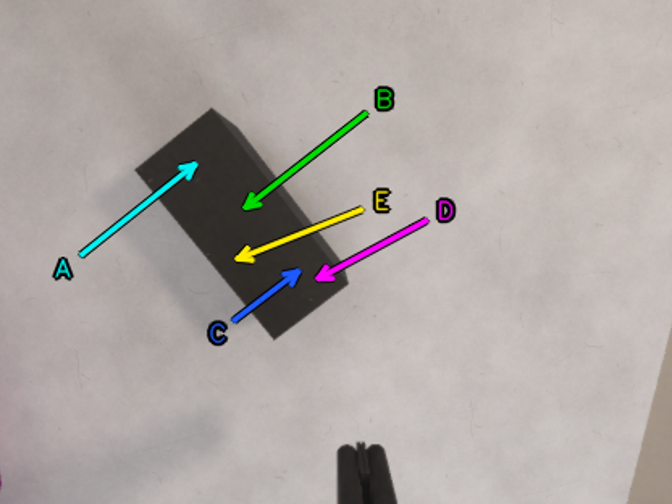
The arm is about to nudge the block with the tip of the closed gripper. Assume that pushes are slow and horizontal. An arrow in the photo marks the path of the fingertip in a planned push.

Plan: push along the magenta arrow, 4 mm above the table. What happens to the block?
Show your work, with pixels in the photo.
The push goes from (425, 220) to (318, 278).
In the photo, it goes mostly left.
The center of mass is at (254, 223). Projected to the push's height, it's at (260, 220).
The push's line passes below the center of mass.
Pushing left, below the center of mass, turns it clockwise.
Answer: It slides, and turns clockwise by about 25° (seen from above).
